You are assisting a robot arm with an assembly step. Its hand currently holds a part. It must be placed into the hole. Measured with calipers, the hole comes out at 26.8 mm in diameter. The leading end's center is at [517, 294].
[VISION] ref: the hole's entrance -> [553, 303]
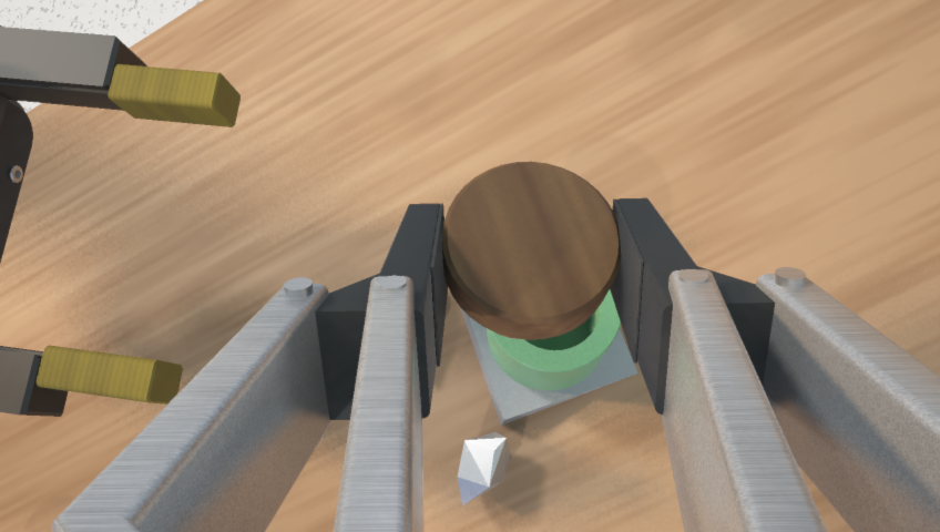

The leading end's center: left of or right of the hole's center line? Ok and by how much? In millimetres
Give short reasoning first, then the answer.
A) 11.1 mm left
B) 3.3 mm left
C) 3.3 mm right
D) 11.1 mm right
Leading end at [517, 294], hole at [553, 303]
Gap along the axis ≈ 34.8 mm
Pushed straight in, it lands at [515, 327]
Its miss has a component of 39.5 px left
Scale that way ≈ 3.56 px/mm
Offset = 39.5 / 3.56 = 11.1 mm
Answer: A
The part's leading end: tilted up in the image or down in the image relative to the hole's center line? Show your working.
Leading end at [517, 294]
30 mm back along its center line: [532, 238]
If it were straight, that would be at [520, 254]
The difference has a component of 15.8 px up in the image
At about 4.71 px/mm, that's 15.8 / 4.71 = 3.4 mm
Its rear end leans asin(3.4 / 30) = 7° that way, so its leading end points down in the image
Answer: down
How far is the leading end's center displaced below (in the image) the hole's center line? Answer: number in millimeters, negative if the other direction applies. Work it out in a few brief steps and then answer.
Leading end at [517, 294], hole at [553, 303]
Gap along the axis ≈ 34.8 mm
Pushed straight in, it lands at [515, 327]
Its miss has a component of 23.6 px down in the image
Scale that way ≈ 3.46 px/mm
Offset = 23.6 / 3.46 = 6.8 mm
Answer: 6.8
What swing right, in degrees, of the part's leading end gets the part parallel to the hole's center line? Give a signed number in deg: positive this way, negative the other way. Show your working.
Leading end at [517, 294]
30 mm back along its center line: [532, 238]
If it were straight, that would be at [520, 254]
The difference has a component of 12.2 px right
At about 5.0 px/mm, that's 12.2 / 5.0 = 2.4 mm
Its rear end leans asin(2.4 / 30) = 5° that way, so its leading end points left
Answer: 5
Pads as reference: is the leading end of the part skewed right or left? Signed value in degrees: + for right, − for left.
-5
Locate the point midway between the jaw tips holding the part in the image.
[528, 245]
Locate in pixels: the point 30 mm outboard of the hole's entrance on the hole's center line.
[562, 272]
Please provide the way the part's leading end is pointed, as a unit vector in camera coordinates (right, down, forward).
[-0.04, 0.41, 0.91]
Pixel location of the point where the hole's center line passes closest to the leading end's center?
[563, 266]
